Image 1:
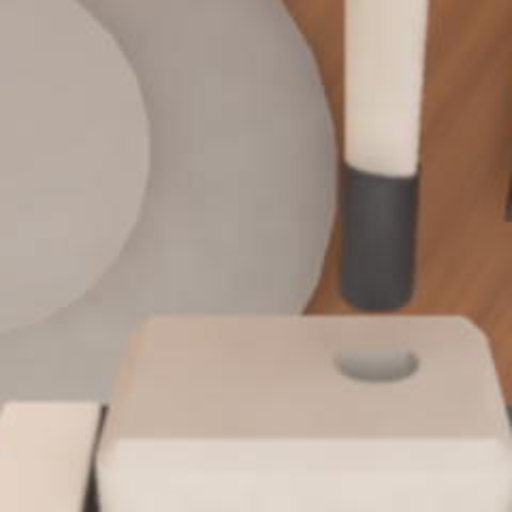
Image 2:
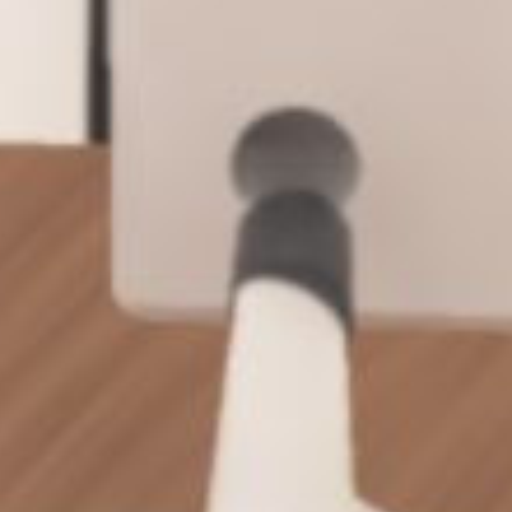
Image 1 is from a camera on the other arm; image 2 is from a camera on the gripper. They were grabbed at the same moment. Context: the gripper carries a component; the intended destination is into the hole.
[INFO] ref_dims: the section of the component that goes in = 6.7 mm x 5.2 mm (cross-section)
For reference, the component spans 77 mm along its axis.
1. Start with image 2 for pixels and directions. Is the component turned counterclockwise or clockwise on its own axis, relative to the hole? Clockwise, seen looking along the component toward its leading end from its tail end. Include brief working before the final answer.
Across its leading end, its midline runs from [244, 212] to [343, 270]
Matched to the hole, that would run from [235, 239] to [352, 243]
So it's rolled about 30° clockwise
Final answer: clockwise

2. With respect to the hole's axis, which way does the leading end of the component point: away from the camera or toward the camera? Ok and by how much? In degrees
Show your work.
If it were straight, the component would be seen about 24° from end-on
It's seen about 19° from end-on
Its tail end leans 24 - 19 = 5° toward the camera, so its leading end points away from the camera
Final answer: away, 5 deg

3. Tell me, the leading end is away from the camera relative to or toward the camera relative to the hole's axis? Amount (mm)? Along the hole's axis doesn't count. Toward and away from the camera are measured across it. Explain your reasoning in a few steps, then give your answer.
Image 2: leading end at [293, 241], hole at [295, 167]
Image 1: leading end at [375, 294], hole at [376, 362]
Let g be the gap along the axis, d the offset away from image 2's camera, and s the offset to the right in image 2
s ≈ 0.1 mm
In image 2 it looks 4.2 mm out along the axis: 0.39 g + 0.92 d = 4.2
In image 1 it looks 6.0 mm out along the axis: 0.88 g + 0.47 d - 0.03 s = 6.0
Solving: g = 5.7 mm, d = 2.2 mm
Final answer: away, 2.2 mm

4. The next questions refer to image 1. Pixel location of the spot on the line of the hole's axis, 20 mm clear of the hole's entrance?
[382, 144]

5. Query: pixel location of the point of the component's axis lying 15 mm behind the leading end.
[381, 134]

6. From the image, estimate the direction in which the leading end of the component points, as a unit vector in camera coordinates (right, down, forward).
[0.00, 0.84, 0.53]

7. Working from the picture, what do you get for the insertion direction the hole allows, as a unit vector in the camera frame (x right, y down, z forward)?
[0.00, 0.89, 0.46]

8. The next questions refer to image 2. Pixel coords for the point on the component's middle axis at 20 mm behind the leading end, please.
[289, 374]

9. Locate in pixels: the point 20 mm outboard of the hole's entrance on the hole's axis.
[290, 317]

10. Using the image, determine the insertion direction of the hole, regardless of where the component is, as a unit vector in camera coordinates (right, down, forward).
[0.01, -0.47, 0.88]

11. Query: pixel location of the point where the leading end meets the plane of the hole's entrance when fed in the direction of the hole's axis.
[295, 202]

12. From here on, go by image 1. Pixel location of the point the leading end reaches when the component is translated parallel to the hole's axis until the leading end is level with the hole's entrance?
[374, 350]

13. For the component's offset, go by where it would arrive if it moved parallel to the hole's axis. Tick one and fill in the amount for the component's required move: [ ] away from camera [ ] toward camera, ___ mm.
Toward camera, 2.2 mm
